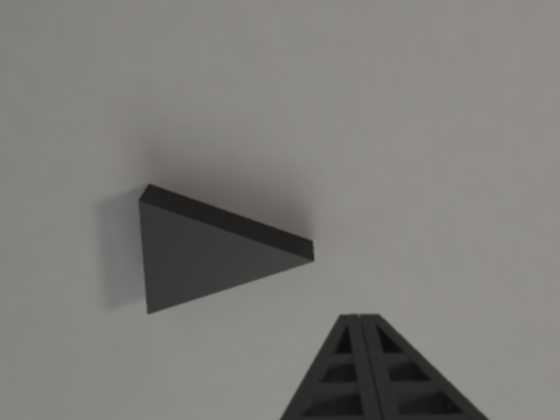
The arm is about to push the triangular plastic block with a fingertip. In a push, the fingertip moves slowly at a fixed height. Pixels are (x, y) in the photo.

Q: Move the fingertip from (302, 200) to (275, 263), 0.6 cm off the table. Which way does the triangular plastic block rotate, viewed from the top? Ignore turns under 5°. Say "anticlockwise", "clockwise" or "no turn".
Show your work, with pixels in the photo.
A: In the photo, it goes mostly down.
The center of mass is at (203, 249).
The push's line passes right of the center of mass.
Pushing down, right of the center of mass, turns it clockwise.
Answer: clockwise
